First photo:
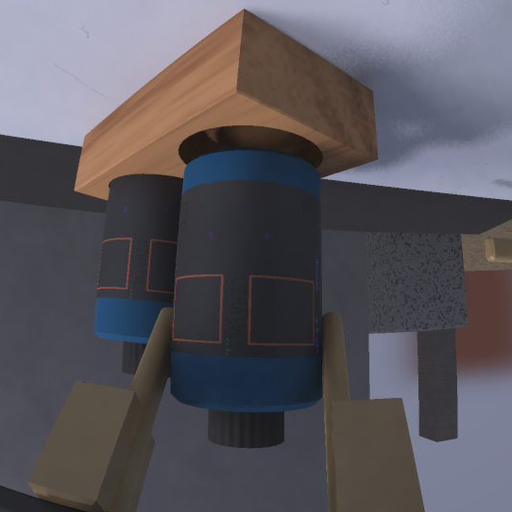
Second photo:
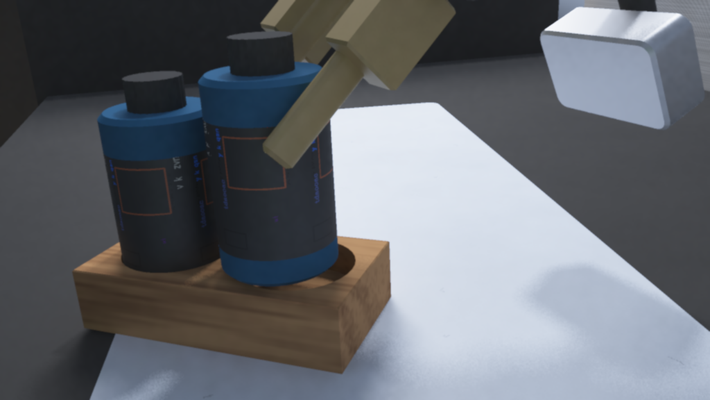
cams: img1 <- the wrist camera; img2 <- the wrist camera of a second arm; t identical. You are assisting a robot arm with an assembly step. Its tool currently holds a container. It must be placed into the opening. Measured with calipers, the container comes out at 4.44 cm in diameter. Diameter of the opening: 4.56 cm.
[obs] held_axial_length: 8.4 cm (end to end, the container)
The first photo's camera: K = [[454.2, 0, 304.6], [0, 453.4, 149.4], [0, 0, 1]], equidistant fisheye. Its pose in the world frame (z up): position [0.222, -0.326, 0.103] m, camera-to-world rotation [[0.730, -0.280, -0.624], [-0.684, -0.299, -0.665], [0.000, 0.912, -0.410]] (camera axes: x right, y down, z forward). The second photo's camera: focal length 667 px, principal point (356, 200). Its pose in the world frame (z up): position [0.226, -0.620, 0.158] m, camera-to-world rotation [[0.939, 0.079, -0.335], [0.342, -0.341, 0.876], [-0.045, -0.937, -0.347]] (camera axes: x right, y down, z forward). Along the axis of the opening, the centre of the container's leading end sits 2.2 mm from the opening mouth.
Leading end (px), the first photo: (252, 172)
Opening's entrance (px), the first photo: (250, 158)
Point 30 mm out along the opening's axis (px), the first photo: (246, 252)
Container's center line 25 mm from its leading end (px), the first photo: (249, 247)
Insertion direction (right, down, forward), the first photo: [0.00, -0.91, 0.41]
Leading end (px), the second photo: (280, 261)
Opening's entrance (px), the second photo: (296, 262)
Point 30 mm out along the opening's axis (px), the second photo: (290, 189)
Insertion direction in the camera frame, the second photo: [0.04, 0.94, 0.35]
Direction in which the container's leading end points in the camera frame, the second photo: [0.04, 0.94, 0.35]
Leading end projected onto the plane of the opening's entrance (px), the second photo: (281, 266)
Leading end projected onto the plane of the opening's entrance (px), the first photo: (252, 166)

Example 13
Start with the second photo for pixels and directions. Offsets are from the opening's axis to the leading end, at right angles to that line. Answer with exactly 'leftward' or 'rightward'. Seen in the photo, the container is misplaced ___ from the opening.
leftward

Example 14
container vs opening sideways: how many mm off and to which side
6.1 mm, left

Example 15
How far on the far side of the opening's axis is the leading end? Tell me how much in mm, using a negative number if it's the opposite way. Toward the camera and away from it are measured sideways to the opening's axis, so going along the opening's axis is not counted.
-2.3

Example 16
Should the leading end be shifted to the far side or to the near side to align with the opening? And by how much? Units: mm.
Far side, 2.3 mm

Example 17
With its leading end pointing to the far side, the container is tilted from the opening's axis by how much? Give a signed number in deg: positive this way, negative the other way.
0
